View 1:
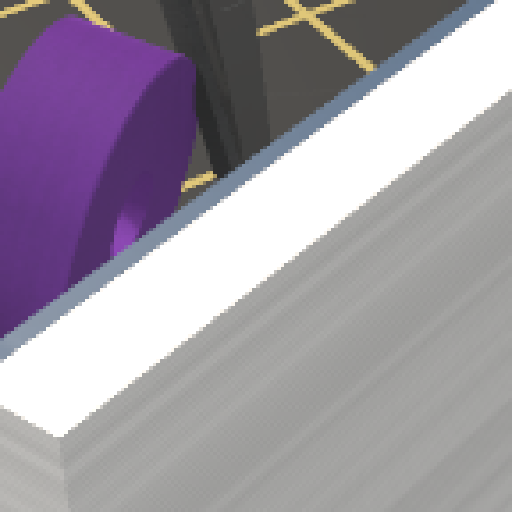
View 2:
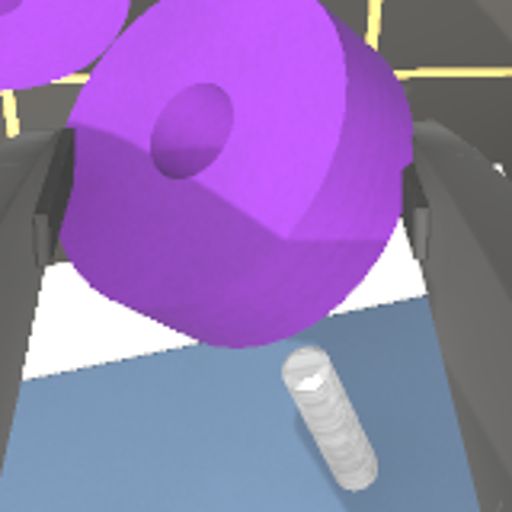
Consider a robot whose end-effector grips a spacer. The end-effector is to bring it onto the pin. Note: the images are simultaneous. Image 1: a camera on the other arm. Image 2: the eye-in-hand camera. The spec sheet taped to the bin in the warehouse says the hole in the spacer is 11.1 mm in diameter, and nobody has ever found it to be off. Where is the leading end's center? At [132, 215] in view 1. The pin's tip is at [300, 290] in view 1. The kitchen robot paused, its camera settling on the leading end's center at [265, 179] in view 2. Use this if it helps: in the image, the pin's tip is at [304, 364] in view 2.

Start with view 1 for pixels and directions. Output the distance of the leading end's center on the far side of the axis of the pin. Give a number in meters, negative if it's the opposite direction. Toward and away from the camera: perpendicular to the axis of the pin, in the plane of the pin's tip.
0.0067

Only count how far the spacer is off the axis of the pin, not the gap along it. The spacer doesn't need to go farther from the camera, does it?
No, it doesn't.

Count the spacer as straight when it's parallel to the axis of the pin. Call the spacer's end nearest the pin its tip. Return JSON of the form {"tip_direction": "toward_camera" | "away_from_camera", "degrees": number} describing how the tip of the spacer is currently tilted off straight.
{"tip_direction": "away_from_camera", "degrees": 21}

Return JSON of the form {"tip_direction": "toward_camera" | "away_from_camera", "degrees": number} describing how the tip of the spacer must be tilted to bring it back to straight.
{"tip_direction": "toward_camera", "degrees": 21}
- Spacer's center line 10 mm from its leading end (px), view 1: [54, 185]
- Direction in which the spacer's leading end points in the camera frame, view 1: [0.93, 0.34, -0.11]
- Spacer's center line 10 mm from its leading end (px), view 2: [214, 145]
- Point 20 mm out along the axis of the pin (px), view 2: [257, 271]
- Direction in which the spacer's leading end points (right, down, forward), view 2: [0.57, 0.48, 0.67]
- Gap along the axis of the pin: 0.0289 m
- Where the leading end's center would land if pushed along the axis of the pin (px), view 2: [330, 320]
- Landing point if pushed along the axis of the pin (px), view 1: [325, 311]

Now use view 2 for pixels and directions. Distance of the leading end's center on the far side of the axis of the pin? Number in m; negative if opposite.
0.0040

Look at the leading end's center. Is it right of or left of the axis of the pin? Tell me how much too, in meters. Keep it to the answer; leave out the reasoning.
0.0054 m right

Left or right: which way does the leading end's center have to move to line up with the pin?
Left
